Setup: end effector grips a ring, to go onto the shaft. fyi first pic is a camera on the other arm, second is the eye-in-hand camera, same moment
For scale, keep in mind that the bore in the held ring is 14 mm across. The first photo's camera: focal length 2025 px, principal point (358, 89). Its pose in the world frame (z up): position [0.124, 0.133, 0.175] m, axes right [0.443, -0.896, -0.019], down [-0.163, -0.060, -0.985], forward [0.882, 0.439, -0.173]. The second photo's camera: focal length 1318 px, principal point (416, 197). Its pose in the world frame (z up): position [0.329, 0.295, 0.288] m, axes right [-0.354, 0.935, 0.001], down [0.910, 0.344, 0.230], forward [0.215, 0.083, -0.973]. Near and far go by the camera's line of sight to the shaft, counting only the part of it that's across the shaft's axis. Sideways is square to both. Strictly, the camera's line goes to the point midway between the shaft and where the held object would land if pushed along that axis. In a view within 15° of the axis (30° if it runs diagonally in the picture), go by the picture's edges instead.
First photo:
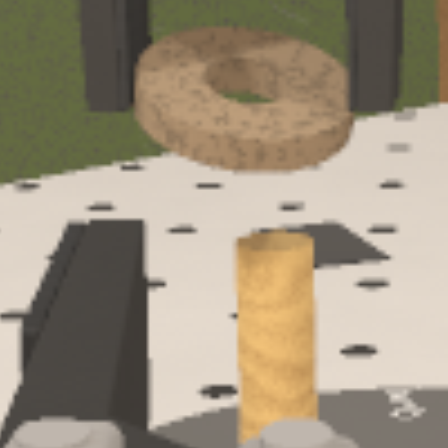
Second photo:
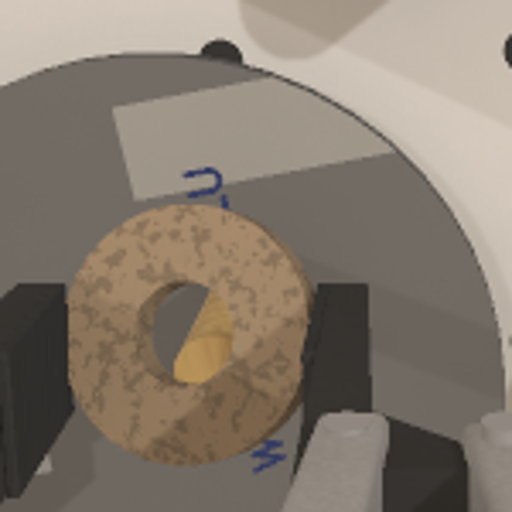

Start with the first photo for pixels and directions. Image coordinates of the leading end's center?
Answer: (243, 114)

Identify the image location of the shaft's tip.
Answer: (274, 241)

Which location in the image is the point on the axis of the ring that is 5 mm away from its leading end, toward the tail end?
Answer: (247, 86)

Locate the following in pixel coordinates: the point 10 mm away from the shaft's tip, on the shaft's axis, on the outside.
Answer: (272, 182)

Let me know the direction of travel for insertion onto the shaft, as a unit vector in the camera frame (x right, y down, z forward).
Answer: [0.02, 0.98, 0.17]

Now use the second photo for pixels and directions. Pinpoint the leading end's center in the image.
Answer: (199, 333)

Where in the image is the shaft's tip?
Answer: (214, 375)

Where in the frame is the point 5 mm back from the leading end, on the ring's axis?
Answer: (186, 333)

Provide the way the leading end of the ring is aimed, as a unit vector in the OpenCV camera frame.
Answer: [0.20, 0.10, 0.98]

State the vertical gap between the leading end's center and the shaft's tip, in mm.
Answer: 24 mm

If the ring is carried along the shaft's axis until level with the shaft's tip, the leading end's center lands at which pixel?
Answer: (224, 281)

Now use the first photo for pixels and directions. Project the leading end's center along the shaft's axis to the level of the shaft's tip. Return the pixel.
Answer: (247, 265)

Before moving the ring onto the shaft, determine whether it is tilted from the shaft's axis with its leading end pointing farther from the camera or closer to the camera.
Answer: farther

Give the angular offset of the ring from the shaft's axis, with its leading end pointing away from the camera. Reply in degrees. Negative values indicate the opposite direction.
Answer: 20

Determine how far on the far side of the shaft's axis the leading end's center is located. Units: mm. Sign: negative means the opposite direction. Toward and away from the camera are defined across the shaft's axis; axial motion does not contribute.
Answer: -15

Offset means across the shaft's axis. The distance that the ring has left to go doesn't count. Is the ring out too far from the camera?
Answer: No

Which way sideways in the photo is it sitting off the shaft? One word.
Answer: left

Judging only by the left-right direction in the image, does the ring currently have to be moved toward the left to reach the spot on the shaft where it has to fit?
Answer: No

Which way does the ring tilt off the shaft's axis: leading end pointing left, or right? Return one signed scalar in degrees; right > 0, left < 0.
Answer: -9

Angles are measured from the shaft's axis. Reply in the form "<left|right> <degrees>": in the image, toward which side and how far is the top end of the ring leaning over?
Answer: right 9

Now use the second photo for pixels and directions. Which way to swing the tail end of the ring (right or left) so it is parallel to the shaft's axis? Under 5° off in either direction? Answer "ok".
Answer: right

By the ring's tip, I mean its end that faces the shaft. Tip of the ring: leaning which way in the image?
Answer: Right

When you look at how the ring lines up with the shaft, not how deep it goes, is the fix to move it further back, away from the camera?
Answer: Yes

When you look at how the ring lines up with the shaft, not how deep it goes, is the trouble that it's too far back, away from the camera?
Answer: No
